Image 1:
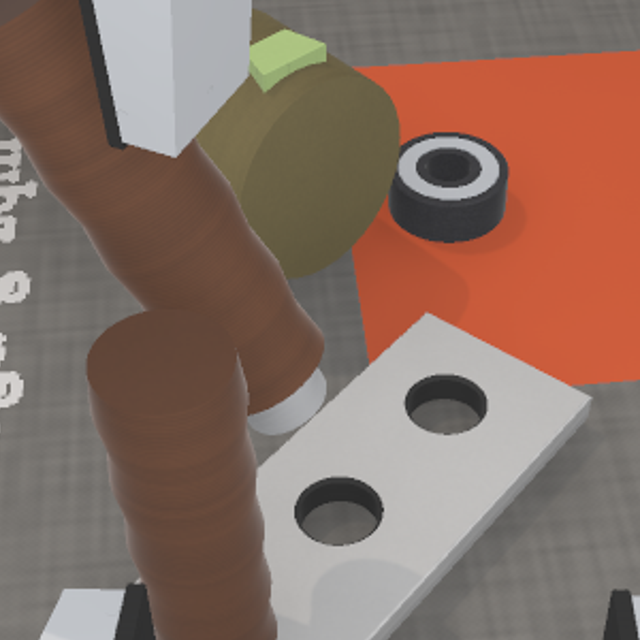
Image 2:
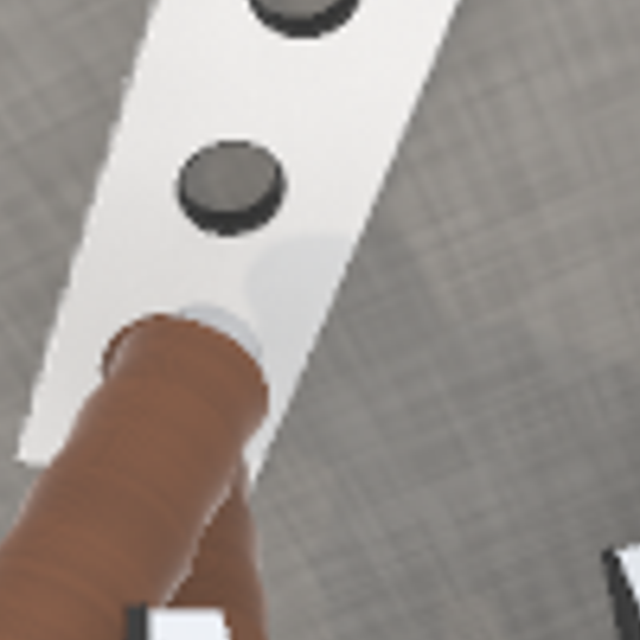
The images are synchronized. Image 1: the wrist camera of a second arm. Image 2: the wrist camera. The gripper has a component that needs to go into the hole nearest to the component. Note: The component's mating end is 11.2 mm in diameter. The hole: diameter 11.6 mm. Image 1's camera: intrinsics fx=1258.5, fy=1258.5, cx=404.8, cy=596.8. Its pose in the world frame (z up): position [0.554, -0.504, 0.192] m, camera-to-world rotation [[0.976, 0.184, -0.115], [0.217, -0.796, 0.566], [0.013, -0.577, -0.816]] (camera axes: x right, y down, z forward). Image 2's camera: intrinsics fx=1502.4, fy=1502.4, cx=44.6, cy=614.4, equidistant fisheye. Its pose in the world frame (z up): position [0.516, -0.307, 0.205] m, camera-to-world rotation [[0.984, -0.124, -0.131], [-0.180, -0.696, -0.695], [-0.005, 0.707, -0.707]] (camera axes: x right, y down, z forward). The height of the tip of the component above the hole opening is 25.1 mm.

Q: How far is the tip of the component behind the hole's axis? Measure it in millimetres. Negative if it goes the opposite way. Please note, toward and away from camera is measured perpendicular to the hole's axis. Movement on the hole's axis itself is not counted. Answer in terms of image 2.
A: 4.0
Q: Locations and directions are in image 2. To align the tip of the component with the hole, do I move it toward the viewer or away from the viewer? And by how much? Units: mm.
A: toward, 4.0 mm
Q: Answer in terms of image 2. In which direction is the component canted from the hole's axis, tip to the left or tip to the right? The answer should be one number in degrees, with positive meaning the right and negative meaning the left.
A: 25
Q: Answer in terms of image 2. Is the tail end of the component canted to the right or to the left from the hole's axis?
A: left
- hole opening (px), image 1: [338, 510]
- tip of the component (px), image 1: [288, 403]
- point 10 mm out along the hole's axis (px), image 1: [336, 464]
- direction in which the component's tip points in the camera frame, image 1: [0.40, 0.58, 0.71]
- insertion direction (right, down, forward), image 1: [-0.01, 0.58, 0.82]
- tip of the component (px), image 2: [214, 345]
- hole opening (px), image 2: [231, 189]
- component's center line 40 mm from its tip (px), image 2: [57, 618]
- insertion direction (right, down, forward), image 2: [0.00, -0.71, 0.71]
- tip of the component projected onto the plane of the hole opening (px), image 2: [196, 225]
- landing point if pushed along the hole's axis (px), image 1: [299, 526]
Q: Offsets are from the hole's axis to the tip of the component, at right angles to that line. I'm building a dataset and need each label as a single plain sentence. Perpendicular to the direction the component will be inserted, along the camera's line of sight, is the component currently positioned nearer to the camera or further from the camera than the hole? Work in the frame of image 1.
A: It is positioned nearer to the camera.
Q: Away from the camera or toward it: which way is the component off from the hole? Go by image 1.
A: toward
